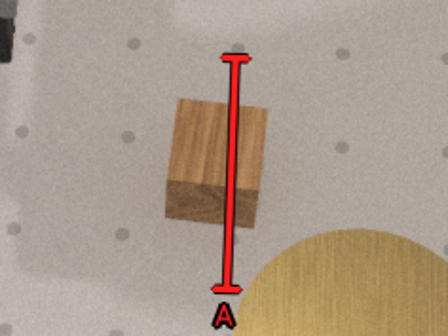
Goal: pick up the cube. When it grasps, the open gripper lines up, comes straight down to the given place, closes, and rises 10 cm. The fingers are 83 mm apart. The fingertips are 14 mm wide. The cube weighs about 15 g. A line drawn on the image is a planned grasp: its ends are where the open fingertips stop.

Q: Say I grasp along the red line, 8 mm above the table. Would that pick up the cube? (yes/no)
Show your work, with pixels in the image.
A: Open fingertips: [226, 289] and [235, 58]
Way in: clear.
The fingers overlap it by 21 mm from their tips.
Width at the pads: 29 mm
Once gripped, the pads press on it head-on.
Weight: about 15 g
Center of mass: [216, 163], 5 mm horizontally from the middle of where it's gripped
The pads can hold that.
Answer: yes
